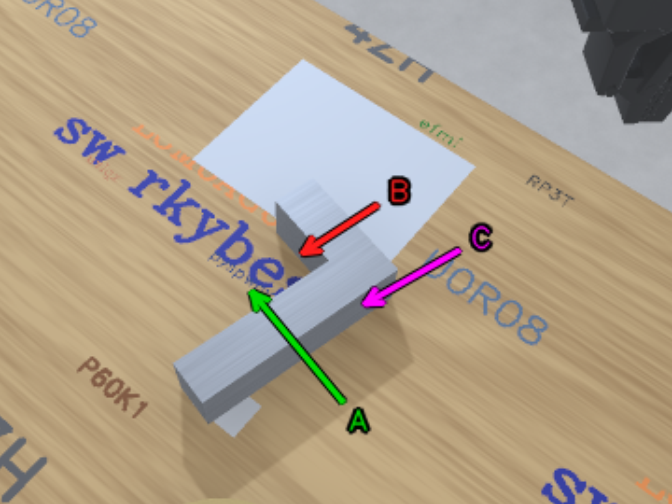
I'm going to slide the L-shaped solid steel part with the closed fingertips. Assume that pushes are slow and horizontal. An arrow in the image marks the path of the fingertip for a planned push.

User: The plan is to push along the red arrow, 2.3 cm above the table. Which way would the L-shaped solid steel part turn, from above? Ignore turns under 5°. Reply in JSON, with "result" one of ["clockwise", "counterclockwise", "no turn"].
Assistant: {"result": "counterclockwise"}
